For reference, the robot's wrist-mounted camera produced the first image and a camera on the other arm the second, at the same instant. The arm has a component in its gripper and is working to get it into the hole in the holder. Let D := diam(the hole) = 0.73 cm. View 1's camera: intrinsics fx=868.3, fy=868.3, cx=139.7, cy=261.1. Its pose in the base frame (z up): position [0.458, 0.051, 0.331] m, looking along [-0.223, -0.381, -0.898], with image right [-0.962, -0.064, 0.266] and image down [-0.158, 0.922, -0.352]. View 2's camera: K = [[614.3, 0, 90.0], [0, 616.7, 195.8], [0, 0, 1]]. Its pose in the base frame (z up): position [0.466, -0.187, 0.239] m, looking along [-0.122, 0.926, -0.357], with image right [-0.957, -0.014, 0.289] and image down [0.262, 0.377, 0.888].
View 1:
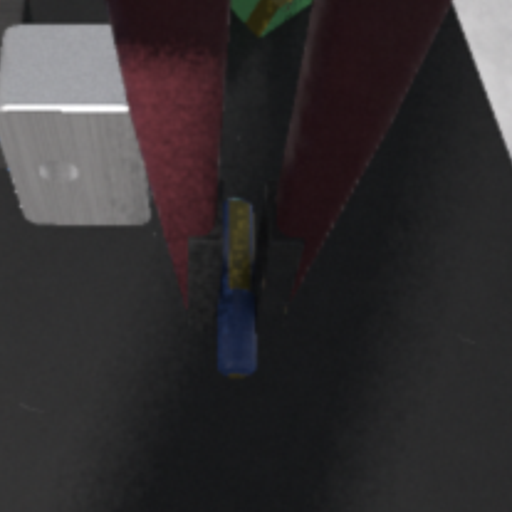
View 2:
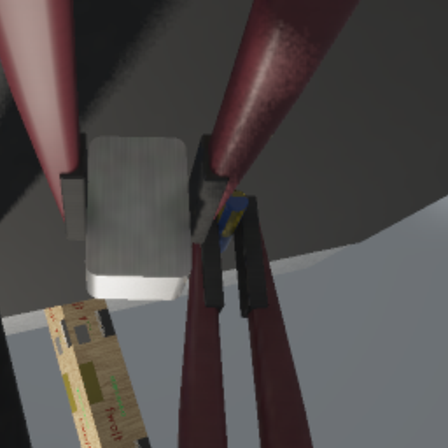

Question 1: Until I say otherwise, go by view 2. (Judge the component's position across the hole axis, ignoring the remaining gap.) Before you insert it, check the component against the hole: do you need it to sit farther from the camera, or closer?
Closer
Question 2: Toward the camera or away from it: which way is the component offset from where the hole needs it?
Away
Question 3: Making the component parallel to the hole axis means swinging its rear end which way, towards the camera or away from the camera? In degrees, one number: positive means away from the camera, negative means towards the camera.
0
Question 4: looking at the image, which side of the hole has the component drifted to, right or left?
right
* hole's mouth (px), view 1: [58, 171]
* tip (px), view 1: [235, 205]
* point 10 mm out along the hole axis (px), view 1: [54, 218]
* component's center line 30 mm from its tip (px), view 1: [236, 350]
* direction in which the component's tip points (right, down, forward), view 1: [0.04, -0.89, 0.45]
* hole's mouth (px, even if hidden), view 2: [121, 232]
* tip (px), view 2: [237, 199]
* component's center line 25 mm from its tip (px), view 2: [221, 234]
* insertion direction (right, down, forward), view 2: [-0.01, -0.45, -0.89]
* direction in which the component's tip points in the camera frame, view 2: [-0.01, -0.45, -0.89]
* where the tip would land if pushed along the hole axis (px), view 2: [237, 199]
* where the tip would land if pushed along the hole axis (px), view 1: [235, 204]
